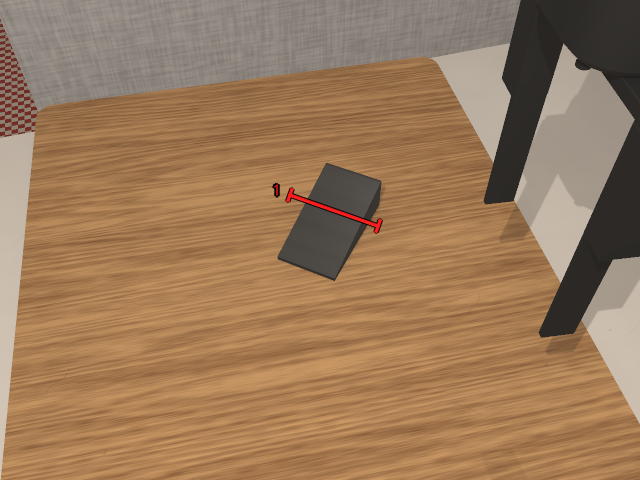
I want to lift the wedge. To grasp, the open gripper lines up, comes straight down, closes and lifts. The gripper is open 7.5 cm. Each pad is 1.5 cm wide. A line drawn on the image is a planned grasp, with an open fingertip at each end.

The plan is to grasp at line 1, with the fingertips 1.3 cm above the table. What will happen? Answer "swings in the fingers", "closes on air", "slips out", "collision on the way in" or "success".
success
